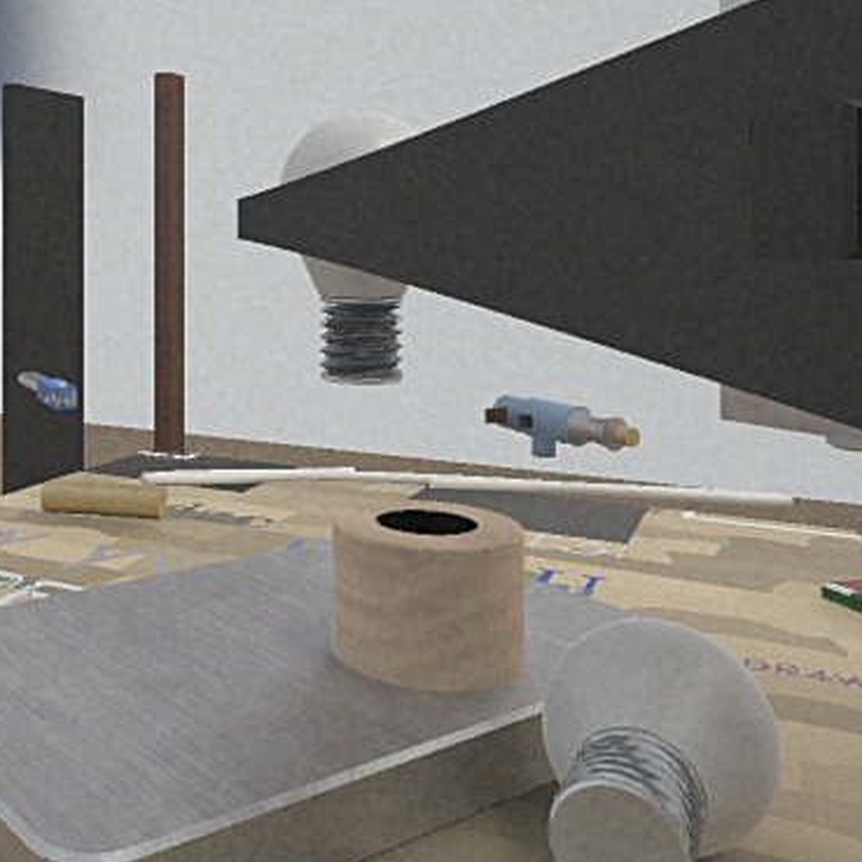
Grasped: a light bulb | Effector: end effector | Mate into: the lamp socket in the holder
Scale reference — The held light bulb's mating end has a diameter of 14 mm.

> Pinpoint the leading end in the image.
(361, 380)
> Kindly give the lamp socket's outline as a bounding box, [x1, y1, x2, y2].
[375, 509, 478, 535]
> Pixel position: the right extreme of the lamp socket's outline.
(478, 524)
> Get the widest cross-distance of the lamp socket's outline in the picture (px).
103 px
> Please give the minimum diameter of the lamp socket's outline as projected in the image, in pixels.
25 px
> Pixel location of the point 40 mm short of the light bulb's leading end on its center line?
(361, 137)
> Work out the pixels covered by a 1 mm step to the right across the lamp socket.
6.7
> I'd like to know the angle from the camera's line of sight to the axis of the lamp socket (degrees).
76°
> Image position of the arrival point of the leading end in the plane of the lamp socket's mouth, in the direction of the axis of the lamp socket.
(361, 502)
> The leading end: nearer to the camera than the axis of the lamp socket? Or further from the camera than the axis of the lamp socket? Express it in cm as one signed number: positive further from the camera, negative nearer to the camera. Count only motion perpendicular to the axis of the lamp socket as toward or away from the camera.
1.07
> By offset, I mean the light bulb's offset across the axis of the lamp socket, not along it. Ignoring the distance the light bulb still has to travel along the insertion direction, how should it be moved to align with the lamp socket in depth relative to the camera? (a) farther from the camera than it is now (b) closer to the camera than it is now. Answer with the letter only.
b
